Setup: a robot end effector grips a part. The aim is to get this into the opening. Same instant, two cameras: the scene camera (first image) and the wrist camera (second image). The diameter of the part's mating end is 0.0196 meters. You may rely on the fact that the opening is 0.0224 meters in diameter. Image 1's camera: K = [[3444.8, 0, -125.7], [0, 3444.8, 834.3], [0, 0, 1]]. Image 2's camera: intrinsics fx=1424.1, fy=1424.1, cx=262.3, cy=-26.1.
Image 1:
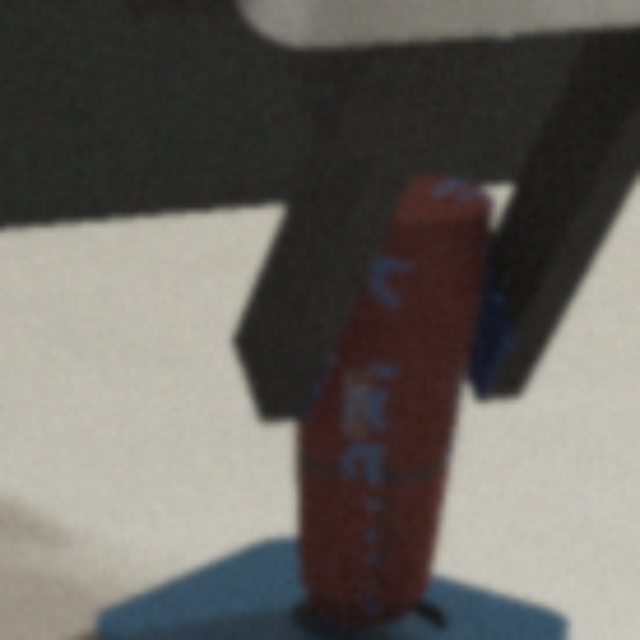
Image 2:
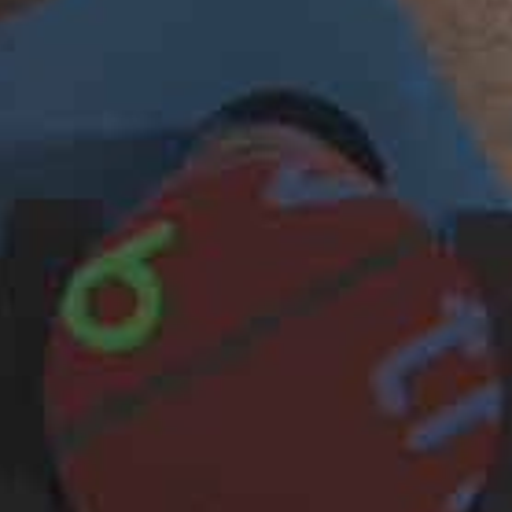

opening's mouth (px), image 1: [368, 617]
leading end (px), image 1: [361, 610]
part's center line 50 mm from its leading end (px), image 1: [386, 285]
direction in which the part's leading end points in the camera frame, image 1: [-0.01, 0.91, 0.42]
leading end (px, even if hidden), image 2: [263, 208]
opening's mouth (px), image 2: [278, 198]
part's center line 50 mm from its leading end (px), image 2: [269, 336]
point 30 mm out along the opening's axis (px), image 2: [278, 263]
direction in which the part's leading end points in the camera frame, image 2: [-0.01, -0.02, 1.00]
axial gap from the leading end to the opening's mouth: 2 mm
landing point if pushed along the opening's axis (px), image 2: [263, 205]
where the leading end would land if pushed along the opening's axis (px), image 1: [360, 620]

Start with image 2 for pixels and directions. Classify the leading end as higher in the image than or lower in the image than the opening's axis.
lower

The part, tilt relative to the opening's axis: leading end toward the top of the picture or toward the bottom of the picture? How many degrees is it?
down, 1°

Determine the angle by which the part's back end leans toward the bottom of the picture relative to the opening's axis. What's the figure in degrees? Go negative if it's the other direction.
-1

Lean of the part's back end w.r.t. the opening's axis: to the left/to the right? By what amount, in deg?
right, 1°

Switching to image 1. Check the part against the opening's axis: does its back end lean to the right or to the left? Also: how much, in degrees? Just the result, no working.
right, 1°
